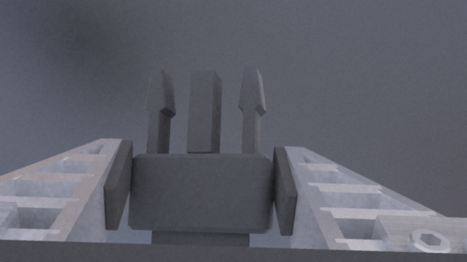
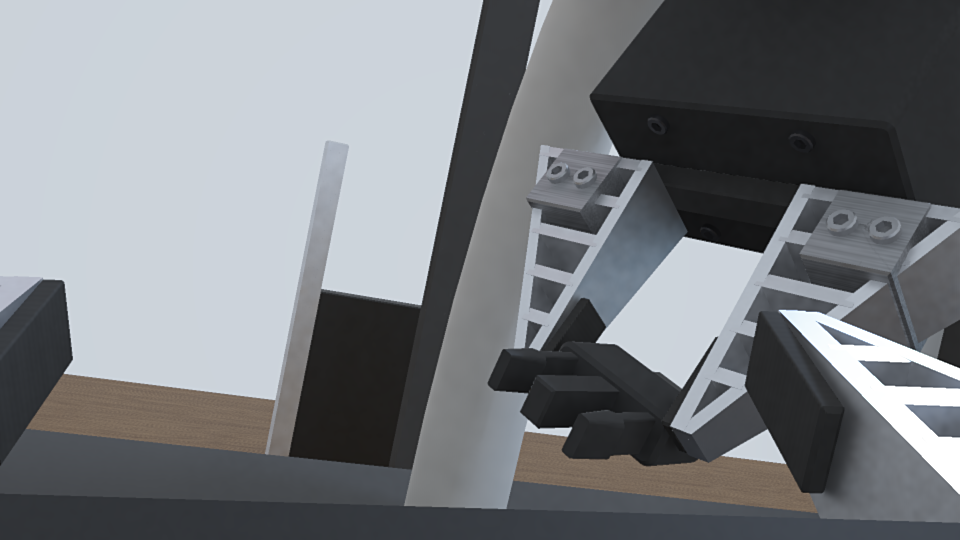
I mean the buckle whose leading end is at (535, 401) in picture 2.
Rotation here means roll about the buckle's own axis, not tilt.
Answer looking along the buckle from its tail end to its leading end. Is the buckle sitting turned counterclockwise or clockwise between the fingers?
counterclockwise

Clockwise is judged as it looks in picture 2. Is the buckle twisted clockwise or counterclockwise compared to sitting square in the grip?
clockwise

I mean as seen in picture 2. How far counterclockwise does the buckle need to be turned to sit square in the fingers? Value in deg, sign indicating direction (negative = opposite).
16.4
